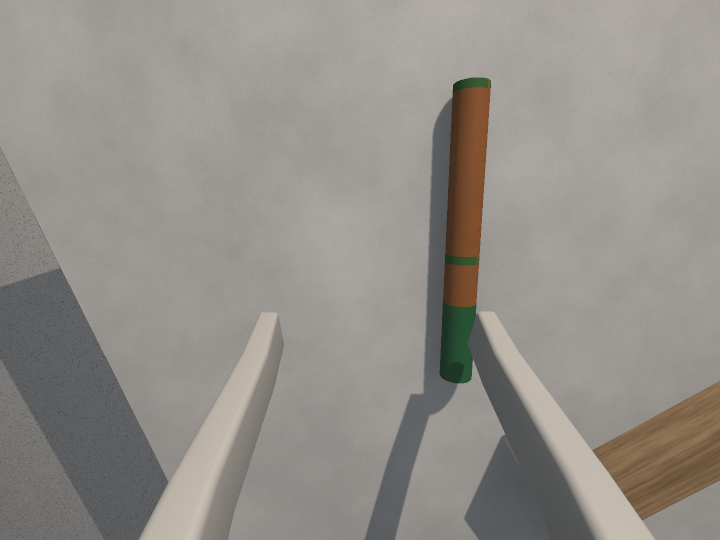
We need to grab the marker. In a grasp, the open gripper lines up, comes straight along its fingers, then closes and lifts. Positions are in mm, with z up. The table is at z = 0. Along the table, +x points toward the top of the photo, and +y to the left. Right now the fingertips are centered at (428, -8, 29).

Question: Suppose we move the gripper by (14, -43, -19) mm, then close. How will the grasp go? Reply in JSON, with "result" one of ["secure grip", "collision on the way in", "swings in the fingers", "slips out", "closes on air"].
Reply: {"result": "secure grip"}

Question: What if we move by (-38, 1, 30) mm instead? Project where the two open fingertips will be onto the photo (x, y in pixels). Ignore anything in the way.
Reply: (266, 458) and (490, 455)

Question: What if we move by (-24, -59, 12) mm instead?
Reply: (419, 393) and (617, 392)

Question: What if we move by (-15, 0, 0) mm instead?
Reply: (283, 362) and (469, 361)
